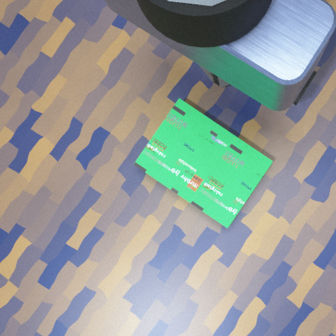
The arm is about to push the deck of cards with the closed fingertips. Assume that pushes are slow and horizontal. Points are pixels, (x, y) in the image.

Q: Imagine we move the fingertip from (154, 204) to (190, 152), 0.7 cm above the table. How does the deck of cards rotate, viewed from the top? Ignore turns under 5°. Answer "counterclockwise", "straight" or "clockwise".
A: clockwise
